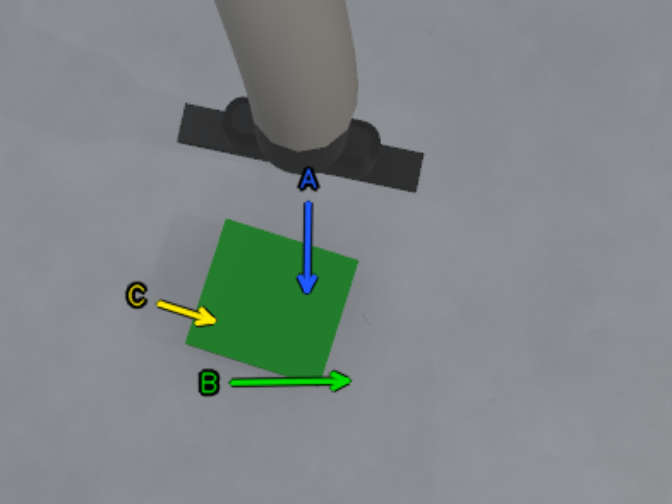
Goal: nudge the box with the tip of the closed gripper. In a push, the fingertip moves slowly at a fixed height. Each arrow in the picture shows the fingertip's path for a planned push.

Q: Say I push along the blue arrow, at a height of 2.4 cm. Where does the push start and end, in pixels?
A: From (308, 203) to (306, 290)

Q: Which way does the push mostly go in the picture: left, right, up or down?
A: down

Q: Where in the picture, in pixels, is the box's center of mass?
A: (272, 303)

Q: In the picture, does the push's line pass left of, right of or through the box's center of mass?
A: Right of it

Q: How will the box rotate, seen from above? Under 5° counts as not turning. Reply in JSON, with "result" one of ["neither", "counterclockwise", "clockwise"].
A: {"result": "clockwise"}
